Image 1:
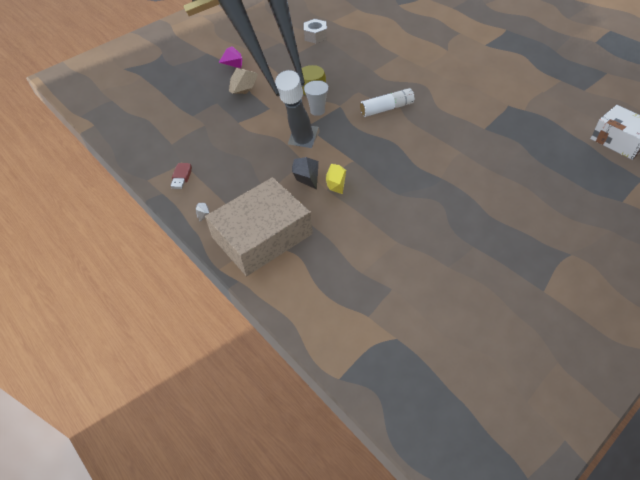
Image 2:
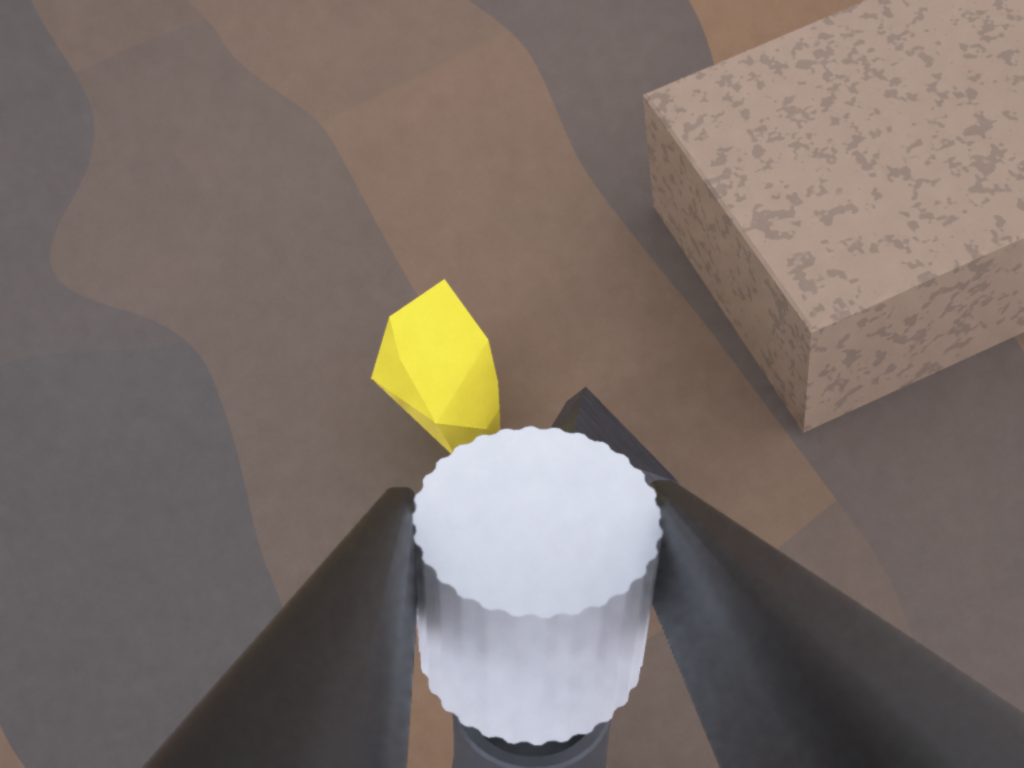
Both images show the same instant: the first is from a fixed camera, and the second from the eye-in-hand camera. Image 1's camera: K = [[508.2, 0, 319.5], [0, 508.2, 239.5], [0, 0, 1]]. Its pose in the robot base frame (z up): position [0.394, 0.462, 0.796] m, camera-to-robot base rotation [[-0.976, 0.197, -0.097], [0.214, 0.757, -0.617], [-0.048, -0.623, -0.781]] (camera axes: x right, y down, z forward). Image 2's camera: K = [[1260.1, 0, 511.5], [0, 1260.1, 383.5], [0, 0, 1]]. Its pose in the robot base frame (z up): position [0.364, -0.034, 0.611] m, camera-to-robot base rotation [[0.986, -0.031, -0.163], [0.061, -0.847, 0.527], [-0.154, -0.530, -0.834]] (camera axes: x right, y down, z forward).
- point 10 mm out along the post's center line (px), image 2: [534, 646]
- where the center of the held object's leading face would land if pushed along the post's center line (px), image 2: [528, 697]
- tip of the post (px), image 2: [532, 697]
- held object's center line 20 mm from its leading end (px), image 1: [287, 81]
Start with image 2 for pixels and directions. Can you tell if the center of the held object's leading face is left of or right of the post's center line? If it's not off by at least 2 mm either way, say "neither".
neither
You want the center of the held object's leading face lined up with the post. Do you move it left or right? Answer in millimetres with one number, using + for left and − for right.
-0.4
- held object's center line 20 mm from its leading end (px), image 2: [536, 526]
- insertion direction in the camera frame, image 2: [-0.01, 0.73, 0.68]
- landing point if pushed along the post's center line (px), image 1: [293, 100]
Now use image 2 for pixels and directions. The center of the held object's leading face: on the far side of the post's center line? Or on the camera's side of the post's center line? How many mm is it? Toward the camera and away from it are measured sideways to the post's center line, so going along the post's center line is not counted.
camera's side, 0.1 mm
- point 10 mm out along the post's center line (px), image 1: [291, 94]
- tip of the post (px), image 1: [292, 100]
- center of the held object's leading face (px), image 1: [291, 94]
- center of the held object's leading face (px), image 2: [531, 645]
